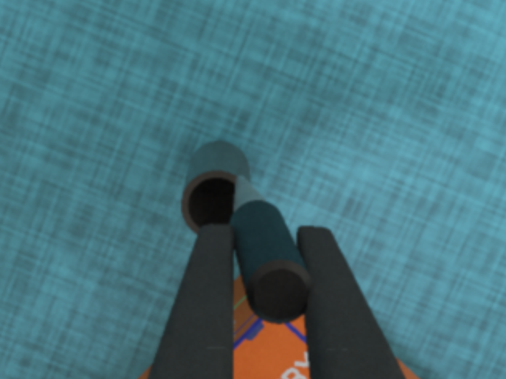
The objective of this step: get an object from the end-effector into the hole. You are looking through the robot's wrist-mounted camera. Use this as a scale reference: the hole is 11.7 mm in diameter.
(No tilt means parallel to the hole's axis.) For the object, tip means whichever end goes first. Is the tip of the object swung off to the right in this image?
No.

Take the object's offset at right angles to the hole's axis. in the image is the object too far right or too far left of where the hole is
too far right

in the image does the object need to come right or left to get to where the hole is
left

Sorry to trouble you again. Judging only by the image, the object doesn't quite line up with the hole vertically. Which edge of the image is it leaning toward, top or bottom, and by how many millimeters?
Top, 7 mm

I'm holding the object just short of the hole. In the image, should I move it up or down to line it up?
down

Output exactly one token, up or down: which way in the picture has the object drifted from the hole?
up
